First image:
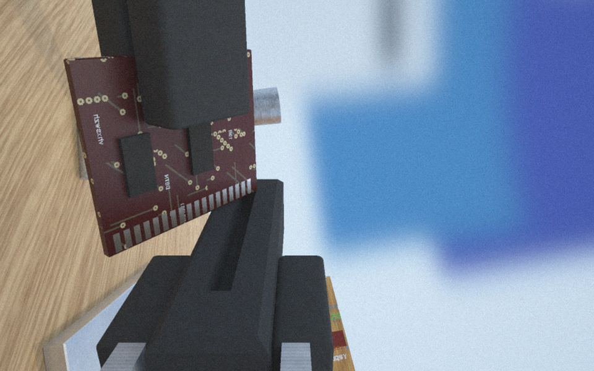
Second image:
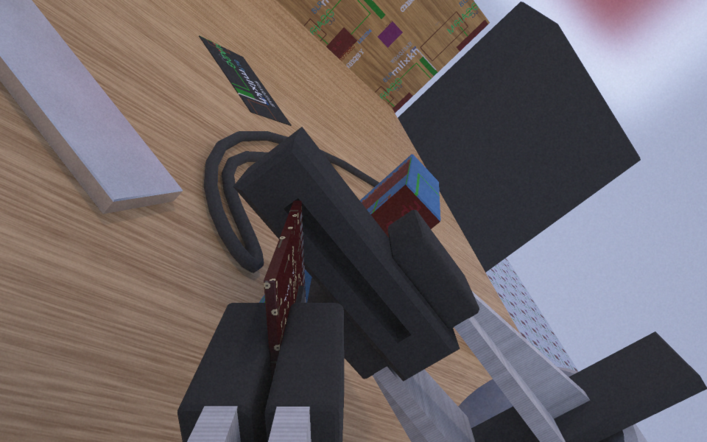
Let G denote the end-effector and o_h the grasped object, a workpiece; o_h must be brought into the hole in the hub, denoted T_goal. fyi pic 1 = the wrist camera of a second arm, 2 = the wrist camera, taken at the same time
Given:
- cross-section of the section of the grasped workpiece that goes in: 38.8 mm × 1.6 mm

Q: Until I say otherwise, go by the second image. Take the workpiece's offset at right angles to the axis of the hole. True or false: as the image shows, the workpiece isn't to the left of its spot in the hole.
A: False
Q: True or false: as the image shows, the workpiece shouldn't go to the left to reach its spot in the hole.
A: True
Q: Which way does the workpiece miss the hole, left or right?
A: left
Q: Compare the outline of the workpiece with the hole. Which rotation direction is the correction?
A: Counterclockwise
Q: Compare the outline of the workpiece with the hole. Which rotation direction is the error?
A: Clockwise
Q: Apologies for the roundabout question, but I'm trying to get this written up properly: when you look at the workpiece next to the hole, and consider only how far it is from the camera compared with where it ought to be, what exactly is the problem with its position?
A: It's too far from the camera
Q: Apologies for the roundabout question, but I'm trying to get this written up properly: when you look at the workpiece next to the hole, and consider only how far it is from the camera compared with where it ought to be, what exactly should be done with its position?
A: Move it closer to the camera
